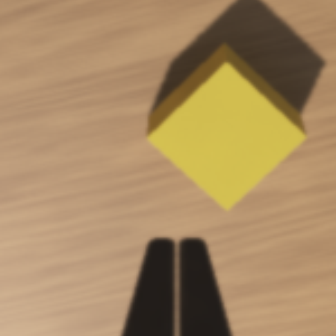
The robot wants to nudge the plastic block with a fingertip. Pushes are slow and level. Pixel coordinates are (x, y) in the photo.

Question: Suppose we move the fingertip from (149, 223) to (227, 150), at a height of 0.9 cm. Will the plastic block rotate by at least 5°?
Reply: Yes
